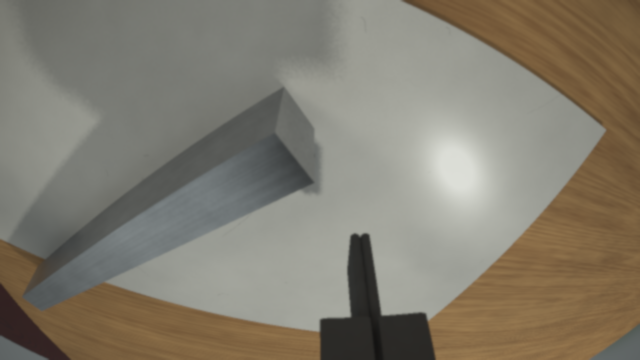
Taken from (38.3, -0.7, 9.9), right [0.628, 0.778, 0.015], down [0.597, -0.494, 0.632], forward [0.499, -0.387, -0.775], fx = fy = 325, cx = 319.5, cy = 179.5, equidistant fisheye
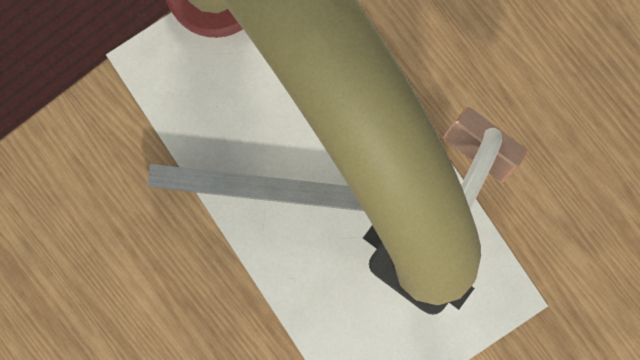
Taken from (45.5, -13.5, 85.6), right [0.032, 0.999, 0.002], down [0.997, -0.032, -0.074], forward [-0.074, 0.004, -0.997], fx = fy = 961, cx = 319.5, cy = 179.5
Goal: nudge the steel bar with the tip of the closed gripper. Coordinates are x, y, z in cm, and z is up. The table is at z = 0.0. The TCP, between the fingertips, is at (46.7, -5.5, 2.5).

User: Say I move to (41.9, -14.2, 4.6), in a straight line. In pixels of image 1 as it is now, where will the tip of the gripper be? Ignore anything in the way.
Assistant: (122, 310)

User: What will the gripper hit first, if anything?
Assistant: Nothing

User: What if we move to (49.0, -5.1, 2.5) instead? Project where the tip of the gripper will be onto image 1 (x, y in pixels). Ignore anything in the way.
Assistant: (398, 273)

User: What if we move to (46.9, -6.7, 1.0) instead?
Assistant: (333, 237)

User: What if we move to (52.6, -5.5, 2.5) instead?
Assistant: (423, 305)

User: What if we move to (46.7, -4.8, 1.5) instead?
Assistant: (371, 224)
